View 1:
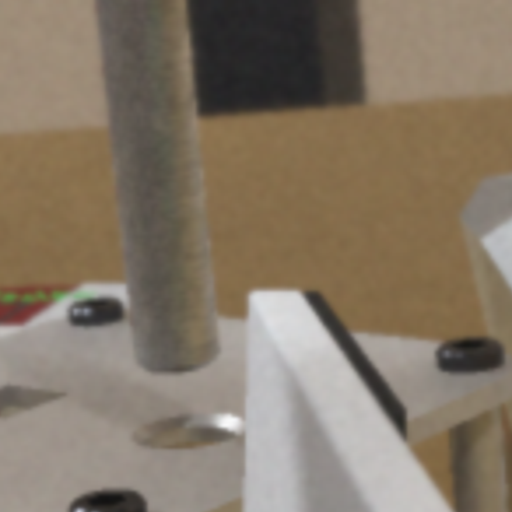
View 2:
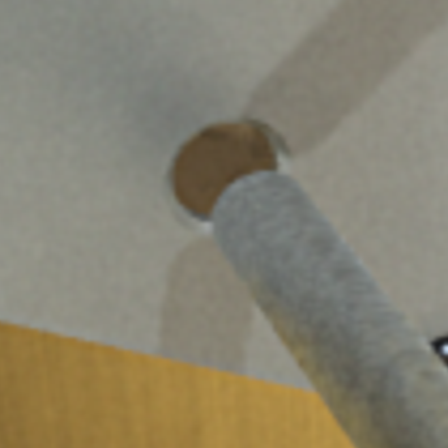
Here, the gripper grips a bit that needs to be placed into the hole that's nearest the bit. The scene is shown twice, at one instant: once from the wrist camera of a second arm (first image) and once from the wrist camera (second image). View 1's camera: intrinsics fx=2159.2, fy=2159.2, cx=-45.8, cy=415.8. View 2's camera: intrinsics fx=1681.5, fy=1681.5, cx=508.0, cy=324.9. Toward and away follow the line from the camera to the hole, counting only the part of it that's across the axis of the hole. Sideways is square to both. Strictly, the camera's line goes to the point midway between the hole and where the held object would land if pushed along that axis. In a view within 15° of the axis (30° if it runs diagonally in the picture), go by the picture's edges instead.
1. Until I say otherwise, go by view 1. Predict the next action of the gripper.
It's lined up and straight, so push it straight in.

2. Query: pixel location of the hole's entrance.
[188, 431]

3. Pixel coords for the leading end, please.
[178, 364]

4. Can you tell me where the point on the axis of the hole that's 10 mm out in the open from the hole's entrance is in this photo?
[177, 324]

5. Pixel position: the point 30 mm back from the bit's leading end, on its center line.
[142, 27]

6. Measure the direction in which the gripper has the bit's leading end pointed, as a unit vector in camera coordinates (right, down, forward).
[0.13, 0.95, 0.27]

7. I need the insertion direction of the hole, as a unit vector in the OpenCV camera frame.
[0.13, 0.95, 0.27]

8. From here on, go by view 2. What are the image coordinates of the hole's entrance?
[229, 178]

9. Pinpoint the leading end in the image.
[256, 212]

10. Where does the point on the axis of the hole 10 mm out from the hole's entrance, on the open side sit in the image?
[274, 239]

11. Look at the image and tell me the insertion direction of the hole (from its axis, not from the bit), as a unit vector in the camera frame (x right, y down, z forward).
[-0.45, -0.51, 0.74]

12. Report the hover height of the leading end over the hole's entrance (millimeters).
6.3 mm

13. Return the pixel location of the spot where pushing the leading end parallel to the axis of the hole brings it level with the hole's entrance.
[229, 175]

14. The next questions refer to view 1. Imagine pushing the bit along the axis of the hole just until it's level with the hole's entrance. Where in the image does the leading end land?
[185, 431]

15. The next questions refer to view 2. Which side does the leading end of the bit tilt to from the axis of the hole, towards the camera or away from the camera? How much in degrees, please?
0°

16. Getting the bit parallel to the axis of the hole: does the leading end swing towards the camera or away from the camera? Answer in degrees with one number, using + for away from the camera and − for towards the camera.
0
